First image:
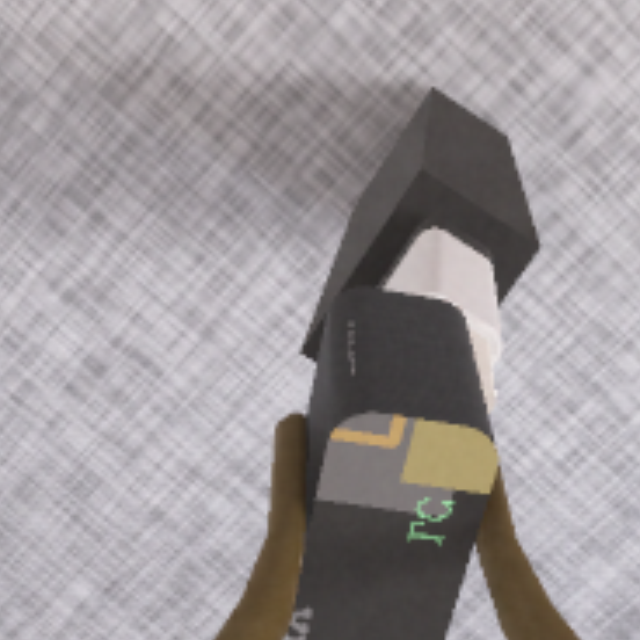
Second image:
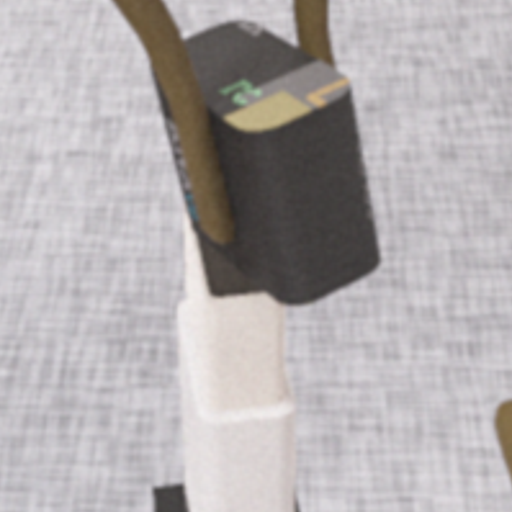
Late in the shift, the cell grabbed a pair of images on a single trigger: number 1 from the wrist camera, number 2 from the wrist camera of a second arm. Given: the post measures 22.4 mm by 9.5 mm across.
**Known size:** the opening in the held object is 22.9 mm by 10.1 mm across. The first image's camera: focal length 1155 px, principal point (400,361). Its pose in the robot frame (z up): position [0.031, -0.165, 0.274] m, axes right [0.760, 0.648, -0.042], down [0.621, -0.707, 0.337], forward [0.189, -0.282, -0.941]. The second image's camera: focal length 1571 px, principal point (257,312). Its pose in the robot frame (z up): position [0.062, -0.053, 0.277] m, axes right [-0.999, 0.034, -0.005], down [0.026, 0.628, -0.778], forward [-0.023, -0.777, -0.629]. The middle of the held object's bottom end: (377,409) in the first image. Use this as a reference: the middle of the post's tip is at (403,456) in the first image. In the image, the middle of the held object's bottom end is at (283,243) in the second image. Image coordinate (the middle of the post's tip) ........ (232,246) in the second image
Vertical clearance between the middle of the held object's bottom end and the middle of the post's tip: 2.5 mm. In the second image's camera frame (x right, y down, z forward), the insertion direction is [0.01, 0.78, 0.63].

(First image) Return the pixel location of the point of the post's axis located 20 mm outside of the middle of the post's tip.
(394,549)

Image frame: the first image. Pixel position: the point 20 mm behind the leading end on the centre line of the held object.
(386,530)

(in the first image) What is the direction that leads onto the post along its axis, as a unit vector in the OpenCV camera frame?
[0.04, -0.34, 0.94]

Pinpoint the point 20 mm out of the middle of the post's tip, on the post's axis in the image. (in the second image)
(229,103)

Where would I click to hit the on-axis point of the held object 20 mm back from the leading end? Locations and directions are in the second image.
(251,95)

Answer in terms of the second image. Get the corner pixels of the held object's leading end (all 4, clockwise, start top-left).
(181,223), (276,179), (394,264), (291,316)

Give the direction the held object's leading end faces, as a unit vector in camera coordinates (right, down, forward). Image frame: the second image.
[0.19, 0.80, 0.57]

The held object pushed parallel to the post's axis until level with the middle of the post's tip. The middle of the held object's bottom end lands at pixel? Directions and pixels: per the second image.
(283,260)

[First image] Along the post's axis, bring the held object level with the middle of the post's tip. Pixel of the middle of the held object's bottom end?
(378,399)

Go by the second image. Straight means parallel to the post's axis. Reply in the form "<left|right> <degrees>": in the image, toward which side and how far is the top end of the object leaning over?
left 11

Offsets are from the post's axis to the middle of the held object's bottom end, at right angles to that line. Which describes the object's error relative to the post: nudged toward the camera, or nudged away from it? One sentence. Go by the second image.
It's nudged toward the camera.

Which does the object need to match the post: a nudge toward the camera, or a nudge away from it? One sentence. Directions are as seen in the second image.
It needs a nudge away from the camera.

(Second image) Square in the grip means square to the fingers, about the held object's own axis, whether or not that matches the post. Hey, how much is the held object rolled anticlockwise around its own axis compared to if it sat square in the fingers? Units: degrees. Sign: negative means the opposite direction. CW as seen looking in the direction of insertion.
-7

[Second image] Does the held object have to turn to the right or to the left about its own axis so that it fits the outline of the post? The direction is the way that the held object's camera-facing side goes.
Left

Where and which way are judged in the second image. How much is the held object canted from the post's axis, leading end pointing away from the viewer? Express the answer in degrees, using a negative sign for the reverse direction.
-3

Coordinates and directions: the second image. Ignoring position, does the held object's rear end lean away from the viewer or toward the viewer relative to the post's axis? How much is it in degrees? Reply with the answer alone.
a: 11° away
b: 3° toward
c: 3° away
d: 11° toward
c

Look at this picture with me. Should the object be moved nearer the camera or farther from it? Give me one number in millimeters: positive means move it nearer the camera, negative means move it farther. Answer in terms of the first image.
-6.0 mm

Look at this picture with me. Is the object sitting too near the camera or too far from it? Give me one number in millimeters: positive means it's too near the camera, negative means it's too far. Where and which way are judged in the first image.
+6.0 mm
